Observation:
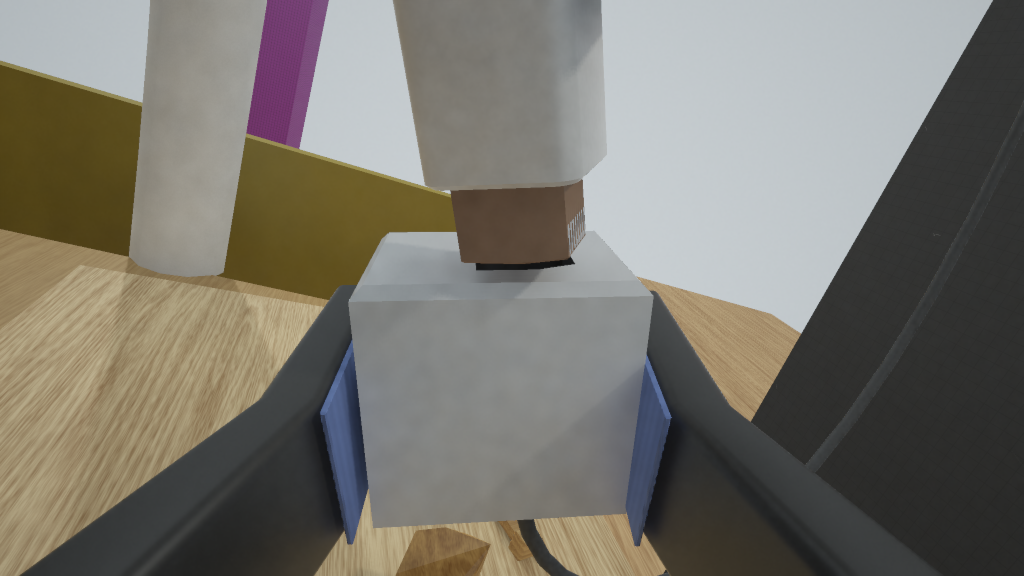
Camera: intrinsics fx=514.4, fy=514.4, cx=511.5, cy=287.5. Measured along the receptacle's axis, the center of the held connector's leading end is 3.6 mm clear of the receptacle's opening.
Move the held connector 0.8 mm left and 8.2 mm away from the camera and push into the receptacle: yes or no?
No. Tilt the held connector's tail end 7° right, pivoting on its tip. Twist it 25° counterclockwise, as seen from its tail end. Then make that move, and slide it straight in.
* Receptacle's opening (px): (522, 254)
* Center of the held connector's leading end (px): (528, 247)
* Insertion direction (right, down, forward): [-0.02, 0.93, 0.36]
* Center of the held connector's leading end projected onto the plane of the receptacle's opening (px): (527, 273)
